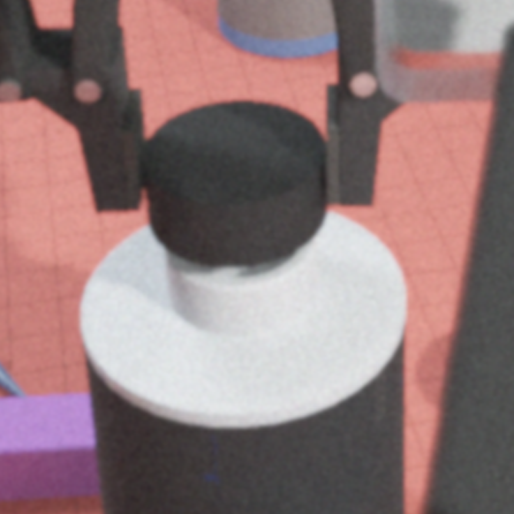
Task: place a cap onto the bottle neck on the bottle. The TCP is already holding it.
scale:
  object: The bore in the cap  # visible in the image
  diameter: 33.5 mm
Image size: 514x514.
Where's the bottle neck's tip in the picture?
[240, 237]
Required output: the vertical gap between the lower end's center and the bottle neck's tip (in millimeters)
6 mm
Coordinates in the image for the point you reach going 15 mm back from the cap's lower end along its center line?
[234, 150]
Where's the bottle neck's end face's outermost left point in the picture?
[166, 243]
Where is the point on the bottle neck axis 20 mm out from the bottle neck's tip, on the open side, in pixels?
[236, 156]
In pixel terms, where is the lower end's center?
[238, 211]
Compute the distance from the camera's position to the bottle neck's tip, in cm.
32.5 cm
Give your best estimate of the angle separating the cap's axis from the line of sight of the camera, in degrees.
54°
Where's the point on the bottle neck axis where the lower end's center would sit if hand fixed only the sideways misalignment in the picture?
[239, 212]
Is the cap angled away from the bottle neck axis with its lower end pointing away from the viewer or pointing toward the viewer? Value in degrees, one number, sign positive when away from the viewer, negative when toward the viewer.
0
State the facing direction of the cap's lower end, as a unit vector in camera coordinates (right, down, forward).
[0.02, 0.91, 0.42]
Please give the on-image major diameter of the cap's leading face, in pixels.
180 px
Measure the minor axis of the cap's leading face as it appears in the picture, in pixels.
109 px
